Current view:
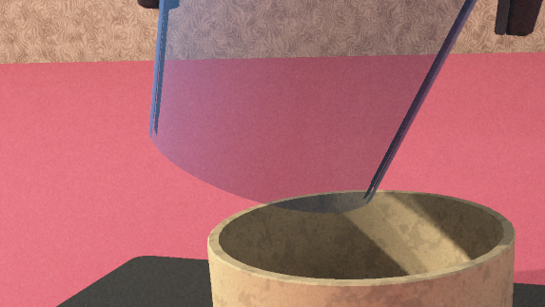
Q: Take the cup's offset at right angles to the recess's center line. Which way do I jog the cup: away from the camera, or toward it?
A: toward

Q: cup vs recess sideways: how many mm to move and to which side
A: 21 mm, right

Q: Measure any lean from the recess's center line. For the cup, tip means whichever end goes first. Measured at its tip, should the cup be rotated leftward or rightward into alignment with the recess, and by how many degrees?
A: Rightward, 20°

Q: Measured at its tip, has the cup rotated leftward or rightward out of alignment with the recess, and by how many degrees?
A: Leftward, 20°

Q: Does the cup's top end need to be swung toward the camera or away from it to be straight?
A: The top end needs to be swung away from the camera.
